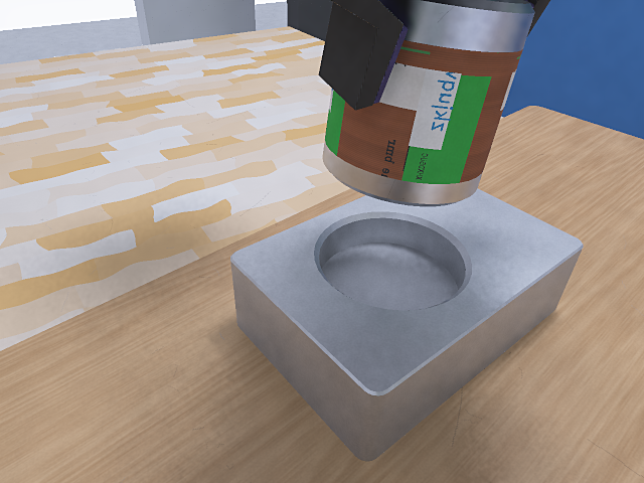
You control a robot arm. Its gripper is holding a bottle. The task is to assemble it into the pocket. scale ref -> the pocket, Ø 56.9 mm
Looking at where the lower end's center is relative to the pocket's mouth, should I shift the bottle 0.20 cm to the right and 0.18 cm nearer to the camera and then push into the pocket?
No. Swing the bottle's tail end 5 degrees to the left and 6 degrees nearer to the camera, pivoting on its lower end. Then make that move, and slide it straight in.
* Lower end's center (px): [398, 172]
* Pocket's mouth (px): [392, 254]
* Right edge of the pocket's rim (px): [466, 265]
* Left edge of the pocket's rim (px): [320, 244]
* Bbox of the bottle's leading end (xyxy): [327, 145, 470, 206]
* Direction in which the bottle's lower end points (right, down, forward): [-0.13, 0.84, 0.52]
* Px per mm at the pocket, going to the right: 2.6
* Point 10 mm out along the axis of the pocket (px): [395, 233]
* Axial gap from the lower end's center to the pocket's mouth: 3.49 cm
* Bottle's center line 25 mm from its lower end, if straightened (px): [408, 102]
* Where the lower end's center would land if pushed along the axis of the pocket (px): [387, 251]
